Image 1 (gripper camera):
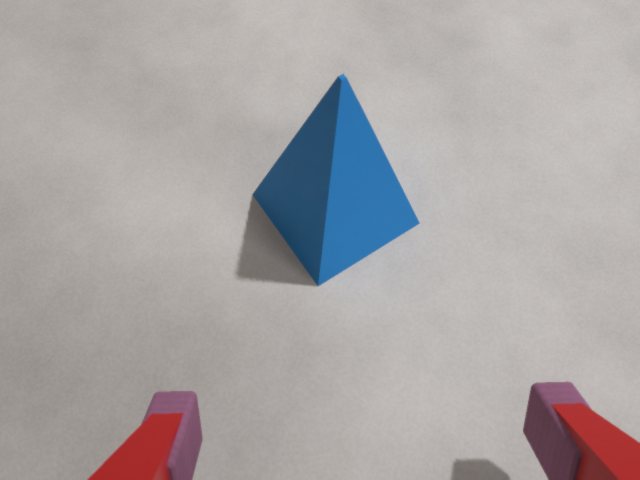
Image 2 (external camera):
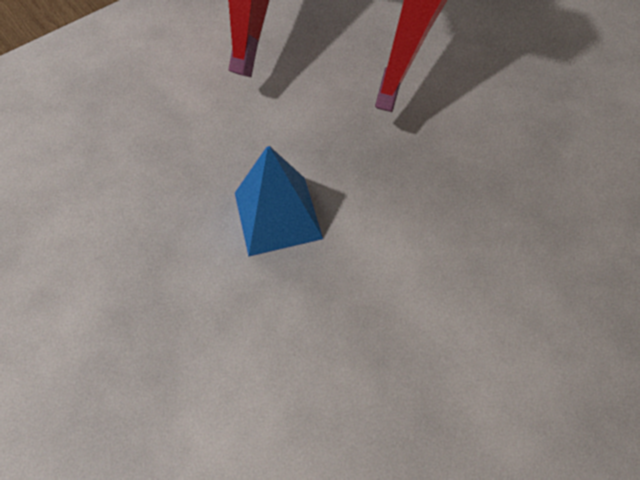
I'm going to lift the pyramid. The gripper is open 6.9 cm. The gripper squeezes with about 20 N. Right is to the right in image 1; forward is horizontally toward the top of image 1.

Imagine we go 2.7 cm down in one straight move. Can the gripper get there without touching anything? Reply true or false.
false
